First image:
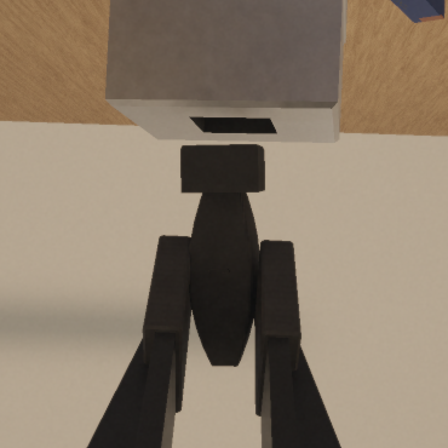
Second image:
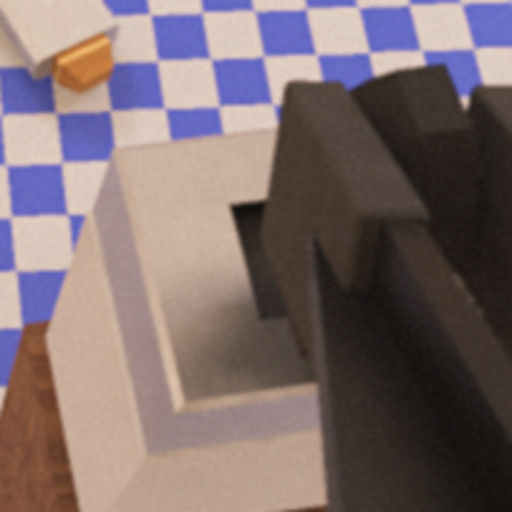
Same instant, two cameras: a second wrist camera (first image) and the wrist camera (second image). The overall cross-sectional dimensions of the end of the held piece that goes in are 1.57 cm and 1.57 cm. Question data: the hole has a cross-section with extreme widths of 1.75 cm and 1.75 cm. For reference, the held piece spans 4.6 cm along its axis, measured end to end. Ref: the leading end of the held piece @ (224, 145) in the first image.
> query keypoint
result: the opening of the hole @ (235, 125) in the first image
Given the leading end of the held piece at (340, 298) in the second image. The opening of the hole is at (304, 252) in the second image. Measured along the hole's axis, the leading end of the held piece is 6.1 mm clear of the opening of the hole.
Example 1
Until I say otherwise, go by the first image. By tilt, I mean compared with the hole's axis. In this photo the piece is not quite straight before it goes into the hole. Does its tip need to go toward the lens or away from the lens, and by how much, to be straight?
Away from the lens, 8°

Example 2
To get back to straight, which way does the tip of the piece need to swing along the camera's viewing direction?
Away from the camera

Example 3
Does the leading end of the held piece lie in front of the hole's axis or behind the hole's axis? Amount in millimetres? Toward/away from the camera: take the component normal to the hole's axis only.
9 mm in front

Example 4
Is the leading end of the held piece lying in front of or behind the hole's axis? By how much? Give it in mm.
9 mm in front

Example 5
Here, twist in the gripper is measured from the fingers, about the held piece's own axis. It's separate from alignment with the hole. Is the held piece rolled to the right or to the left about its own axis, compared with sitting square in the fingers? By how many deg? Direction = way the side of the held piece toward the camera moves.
8° left

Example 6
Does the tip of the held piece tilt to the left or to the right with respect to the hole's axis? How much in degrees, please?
3° left

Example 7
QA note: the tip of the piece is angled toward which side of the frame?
Left

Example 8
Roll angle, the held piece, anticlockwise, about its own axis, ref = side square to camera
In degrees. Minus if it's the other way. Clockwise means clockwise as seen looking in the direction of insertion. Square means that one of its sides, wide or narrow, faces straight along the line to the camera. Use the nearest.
8
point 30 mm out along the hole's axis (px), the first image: (228, 260)
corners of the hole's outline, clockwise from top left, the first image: (188, 116), (270, 118), (277, 134), (203, 132)
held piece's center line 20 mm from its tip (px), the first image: (225, 240)
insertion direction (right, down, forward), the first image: [0.05, -1.00, 0.03]
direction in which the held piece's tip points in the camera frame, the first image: [-0.01, -0.99, -0.10]
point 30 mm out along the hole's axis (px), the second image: (371, 162)
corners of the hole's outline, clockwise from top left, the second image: (228, 203), (346, 188), (383, 303), (260, 320)
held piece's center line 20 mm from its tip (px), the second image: (375, 222)
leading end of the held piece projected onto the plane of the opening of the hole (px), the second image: (327, 313)
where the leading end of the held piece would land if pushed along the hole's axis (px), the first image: (225, 117)
